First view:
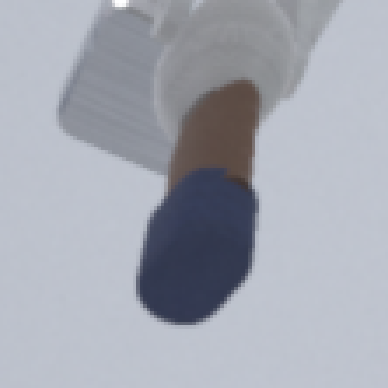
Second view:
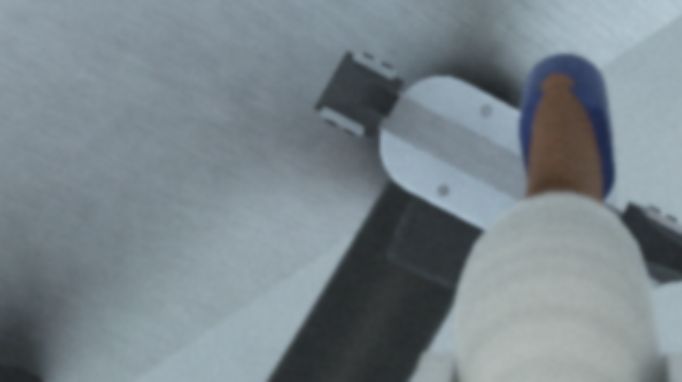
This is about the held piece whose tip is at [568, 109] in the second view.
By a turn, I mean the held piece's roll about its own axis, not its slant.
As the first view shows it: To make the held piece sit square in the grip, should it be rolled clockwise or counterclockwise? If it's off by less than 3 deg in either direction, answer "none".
Counterclockwise

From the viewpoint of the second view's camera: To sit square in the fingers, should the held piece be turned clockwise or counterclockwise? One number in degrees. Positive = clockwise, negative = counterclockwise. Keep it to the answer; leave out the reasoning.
9

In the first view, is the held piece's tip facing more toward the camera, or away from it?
Toward
